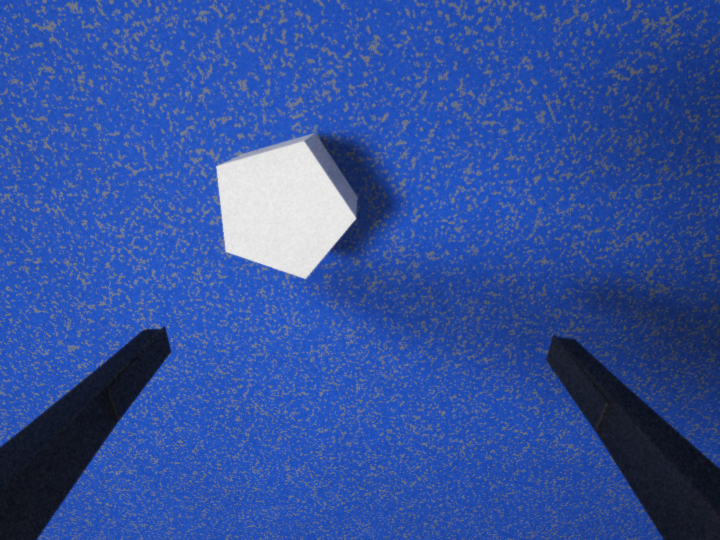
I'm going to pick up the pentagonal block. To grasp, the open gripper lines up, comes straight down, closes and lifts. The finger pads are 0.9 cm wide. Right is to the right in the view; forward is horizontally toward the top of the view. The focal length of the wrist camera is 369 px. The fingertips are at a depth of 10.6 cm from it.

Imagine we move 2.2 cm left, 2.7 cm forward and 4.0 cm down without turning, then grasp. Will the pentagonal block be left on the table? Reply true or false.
false

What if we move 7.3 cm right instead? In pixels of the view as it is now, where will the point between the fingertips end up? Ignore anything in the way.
(616, 345)

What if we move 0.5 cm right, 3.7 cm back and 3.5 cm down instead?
(372, 365)
